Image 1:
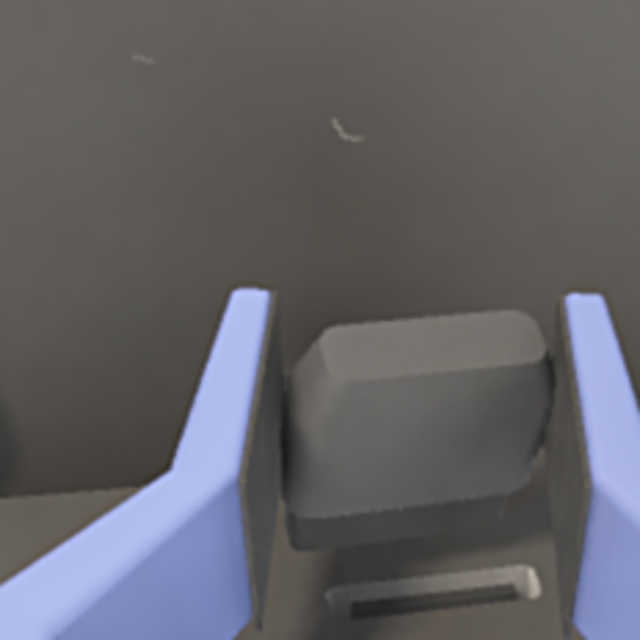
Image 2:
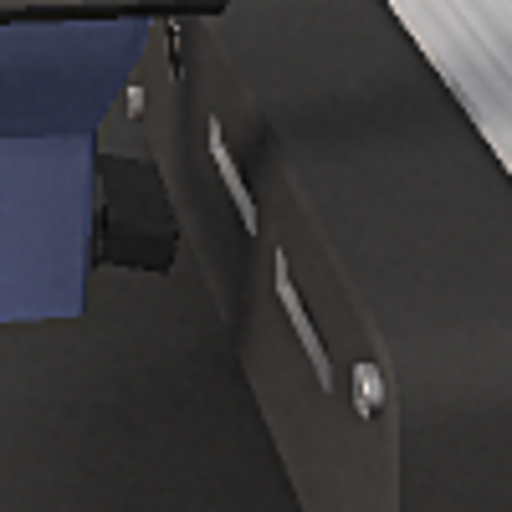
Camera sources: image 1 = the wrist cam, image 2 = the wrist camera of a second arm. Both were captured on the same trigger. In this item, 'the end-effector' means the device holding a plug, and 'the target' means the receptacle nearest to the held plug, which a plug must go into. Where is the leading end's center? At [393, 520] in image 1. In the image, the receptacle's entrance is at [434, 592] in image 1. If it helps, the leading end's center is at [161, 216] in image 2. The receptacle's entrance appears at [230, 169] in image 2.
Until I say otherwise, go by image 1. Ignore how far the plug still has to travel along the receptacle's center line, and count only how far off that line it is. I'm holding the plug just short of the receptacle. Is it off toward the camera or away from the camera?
It's off away from the camera.

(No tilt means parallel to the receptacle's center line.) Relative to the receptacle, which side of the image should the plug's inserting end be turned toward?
Right

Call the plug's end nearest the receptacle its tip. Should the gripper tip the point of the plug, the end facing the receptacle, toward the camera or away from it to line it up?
Toward the camera

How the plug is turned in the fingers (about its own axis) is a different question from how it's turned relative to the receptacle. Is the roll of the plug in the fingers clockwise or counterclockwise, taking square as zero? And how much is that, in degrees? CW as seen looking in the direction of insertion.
counterclockwise, 16°

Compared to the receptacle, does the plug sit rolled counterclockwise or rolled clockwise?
counterclockwise

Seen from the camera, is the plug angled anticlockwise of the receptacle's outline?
Yes

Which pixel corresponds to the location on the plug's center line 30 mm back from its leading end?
[433, 349]

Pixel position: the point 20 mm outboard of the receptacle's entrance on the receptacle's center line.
[439, 462]

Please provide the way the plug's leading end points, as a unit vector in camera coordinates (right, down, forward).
[-0.10, 0.67, 0.74]

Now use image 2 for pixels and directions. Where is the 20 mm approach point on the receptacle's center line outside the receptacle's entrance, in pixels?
[71, 188]

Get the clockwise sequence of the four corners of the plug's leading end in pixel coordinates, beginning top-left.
[154, 159], [180, 233], [169, 278], [144, 201]

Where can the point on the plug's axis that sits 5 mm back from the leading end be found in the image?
[122, 209]

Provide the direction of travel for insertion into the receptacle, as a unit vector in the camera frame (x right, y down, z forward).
[0.98, -0.14, 0.17]

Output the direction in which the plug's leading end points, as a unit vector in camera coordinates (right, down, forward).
[0.96, 0.14, 0.25]

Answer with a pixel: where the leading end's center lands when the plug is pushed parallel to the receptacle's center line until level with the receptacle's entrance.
[239, 207]

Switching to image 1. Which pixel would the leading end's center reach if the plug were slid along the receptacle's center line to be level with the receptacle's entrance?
[392, 581]

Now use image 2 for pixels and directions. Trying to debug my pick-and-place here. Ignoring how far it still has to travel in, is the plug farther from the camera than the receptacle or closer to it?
Closer
